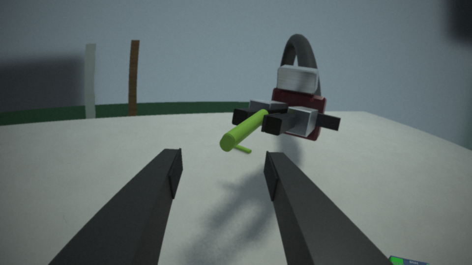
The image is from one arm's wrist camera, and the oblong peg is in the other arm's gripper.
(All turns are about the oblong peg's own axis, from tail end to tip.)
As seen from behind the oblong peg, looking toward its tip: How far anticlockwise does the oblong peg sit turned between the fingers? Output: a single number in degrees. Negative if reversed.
28
